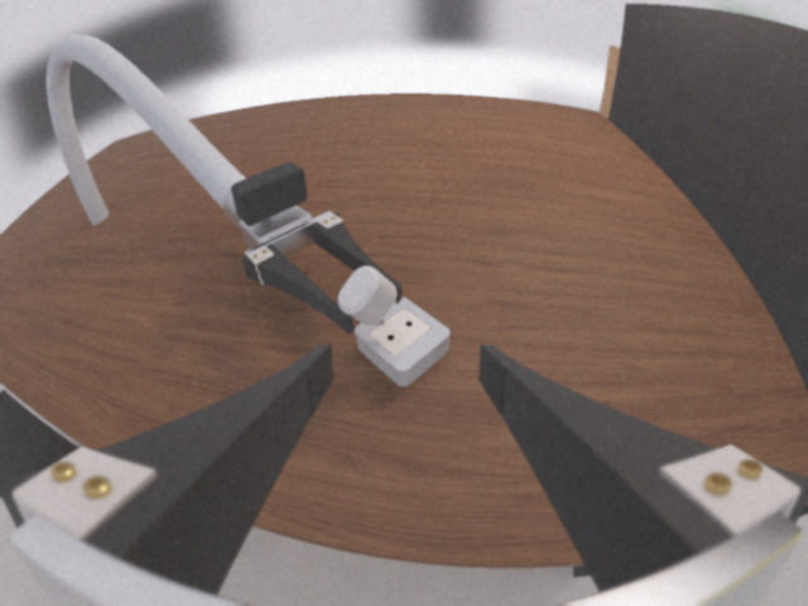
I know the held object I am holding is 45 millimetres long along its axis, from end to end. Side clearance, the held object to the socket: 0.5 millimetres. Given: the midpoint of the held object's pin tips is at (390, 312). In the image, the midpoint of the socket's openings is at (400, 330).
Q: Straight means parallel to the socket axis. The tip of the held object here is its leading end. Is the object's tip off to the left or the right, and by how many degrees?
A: The right, 26°

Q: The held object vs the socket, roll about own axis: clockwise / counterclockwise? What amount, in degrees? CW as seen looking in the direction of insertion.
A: 0°

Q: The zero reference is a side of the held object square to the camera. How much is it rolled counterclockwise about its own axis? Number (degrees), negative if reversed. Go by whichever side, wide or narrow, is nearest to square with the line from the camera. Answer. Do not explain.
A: 0

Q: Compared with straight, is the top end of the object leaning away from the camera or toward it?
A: Toward

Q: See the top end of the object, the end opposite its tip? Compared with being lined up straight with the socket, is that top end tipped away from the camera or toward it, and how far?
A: Toward the camera, 17 degrees.

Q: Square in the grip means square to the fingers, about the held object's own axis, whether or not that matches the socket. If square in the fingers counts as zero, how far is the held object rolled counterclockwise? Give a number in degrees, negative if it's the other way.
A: -2
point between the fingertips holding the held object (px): (376, 309)
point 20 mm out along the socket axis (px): (398, 312)
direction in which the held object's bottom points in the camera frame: [0.45, 0.37, 0.81]
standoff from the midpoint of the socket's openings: 18 mm
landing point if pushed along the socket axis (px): (391, 328)
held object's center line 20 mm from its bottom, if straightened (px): (388, 293)
